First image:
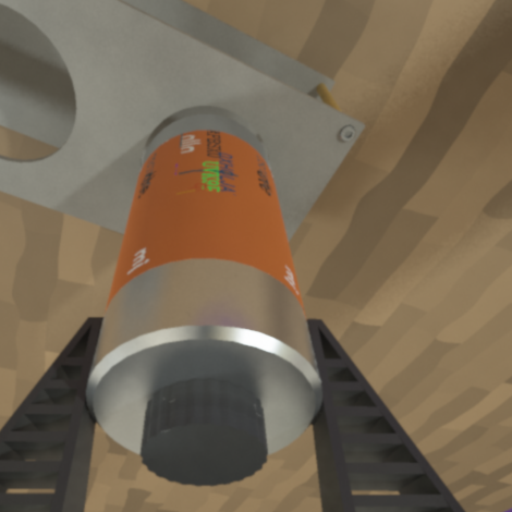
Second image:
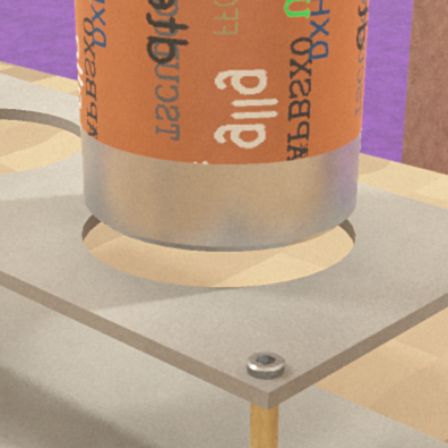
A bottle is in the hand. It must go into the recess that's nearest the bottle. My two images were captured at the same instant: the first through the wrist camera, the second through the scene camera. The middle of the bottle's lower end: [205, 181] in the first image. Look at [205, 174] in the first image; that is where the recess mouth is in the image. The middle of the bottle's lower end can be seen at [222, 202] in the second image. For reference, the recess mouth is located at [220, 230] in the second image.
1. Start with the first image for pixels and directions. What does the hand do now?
It's lined up and straight, so guide it straight in.
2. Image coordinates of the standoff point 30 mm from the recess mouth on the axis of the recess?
[204, 207]
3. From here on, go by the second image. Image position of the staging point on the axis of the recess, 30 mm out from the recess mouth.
[221, 98]
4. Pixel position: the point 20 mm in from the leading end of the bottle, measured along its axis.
[222, 114]
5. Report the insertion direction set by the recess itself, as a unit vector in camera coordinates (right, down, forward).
[-0.05, 0.91, 0.41]
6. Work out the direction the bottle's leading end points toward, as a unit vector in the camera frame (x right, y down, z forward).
[-0.05, 0.91, 0.41]
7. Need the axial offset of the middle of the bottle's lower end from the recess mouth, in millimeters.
6.6
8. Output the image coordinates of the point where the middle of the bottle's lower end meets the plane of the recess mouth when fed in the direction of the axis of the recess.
[221, 230]
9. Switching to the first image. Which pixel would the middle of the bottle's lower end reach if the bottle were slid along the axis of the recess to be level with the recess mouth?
[205, 174]
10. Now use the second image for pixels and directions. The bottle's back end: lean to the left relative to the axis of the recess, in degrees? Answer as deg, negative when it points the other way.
0
